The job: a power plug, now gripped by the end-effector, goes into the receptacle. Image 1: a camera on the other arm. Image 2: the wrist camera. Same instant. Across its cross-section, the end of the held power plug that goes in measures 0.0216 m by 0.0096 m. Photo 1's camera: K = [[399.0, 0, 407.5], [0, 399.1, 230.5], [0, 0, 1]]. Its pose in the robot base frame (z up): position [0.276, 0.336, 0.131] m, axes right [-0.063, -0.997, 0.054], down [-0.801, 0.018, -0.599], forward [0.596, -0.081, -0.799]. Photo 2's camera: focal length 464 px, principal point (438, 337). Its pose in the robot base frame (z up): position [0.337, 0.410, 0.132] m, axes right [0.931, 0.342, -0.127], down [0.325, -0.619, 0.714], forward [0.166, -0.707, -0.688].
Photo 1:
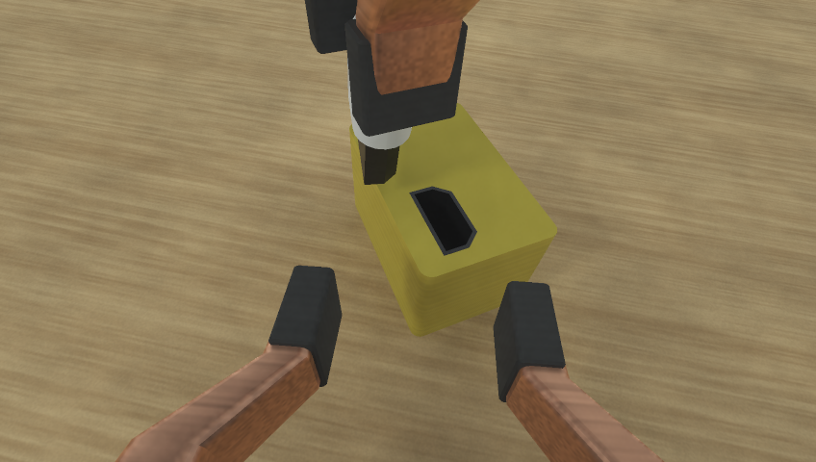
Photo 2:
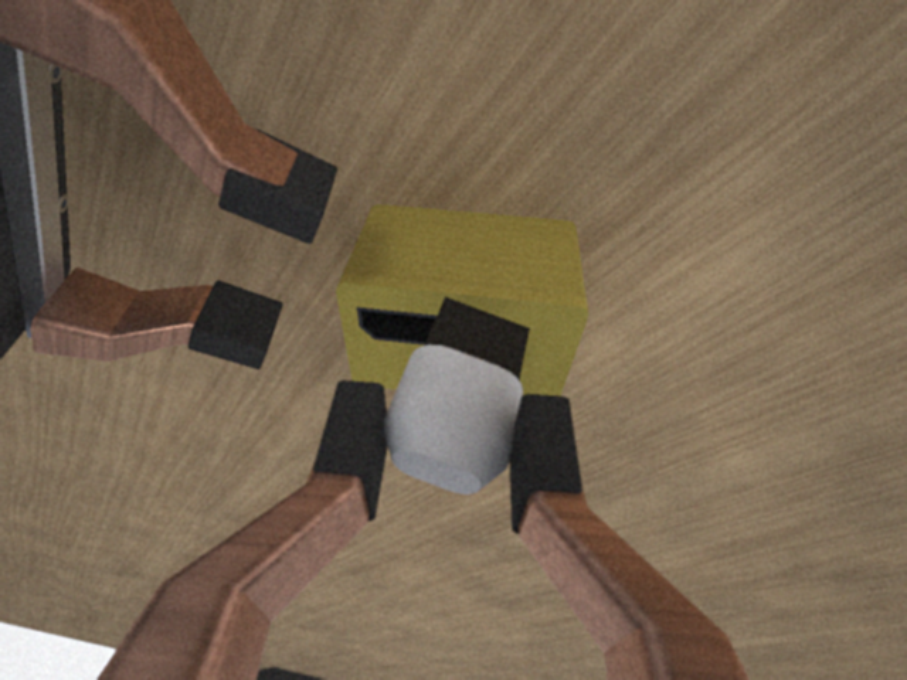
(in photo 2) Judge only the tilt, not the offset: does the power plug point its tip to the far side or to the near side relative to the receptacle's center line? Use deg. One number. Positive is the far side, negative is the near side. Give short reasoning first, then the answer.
If it were straight, the power plug would be seen about 44° from end-on
It's seen about 45° from end-on
Its tail end leans 45 - 44 = 1° to the far side, so its tip points to the near side
Answer: -1
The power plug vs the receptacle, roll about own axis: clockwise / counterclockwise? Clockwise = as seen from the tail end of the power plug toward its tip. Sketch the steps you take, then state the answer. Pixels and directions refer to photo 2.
Across its tip, its midline runs from (440, 308) to (523, 339)
Matched to the receptacle, that would run from (439, 315) to (525, 333)
So it's rolled about 12° clockwise
Answer: clockwise
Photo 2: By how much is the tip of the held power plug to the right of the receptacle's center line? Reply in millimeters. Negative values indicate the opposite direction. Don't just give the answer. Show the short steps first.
Tip at (481, 324), receptacle at (401, 327)
Gap along the axis ≈ 9.0 mm
Pushed straight in, it lands at (484, 300)
Its miss has a component of 76.4 px right
Scale that way ≈ 3.68 px/mm
Offset = 76.4 / 3.68 = 20.8 mm
Answer: +20.8
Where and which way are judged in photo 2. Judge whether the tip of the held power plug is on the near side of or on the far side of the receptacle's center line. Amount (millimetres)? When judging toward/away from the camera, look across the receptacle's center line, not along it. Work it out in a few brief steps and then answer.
Photo 2: tip at (481, 324), receptacle at (401, 327)
Photo 1: tip at (376, 154), receptacle at (445, 216)
Let g be the gap along the axis, d the offset away from photo 2's camera, and s the offset to the right in photo 2
s ≈ 20.7 mm
In photo 2 it looks -5.7 mm out along the axis: 0.72 g + 0.69 d - 0.08 s = -5.7
In photo 1 it looks -23.6 mm across the axis (right is positive): 0.88 d - 0.48 s = -23.6
Solving: g = 9.3 mm, d = -15.5 mm
Answer: near side, 15.5 mm
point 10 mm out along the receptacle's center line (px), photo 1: (449, 193)
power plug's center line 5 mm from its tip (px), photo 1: (376, 143)
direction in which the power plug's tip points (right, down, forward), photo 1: [-0.11, 0.48, 0.87]
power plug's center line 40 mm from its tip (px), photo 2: (437, 467)
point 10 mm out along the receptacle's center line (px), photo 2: (394, 353)
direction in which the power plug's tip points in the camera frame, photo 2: [0.27, -0.69, 0.67]
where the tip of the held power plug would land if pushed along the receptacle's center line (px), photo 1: (376, 176)
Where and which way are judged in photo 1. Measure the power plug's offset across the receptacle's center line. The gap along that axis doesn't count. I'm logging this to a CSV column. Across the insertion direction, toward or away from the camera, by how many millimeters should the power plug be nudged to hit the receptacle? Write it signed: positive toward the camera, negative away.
14.0
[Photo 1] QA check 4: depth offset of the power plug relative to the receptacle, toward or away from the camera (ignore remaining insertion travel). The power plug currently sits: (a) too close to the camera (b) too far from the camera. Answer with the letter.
b
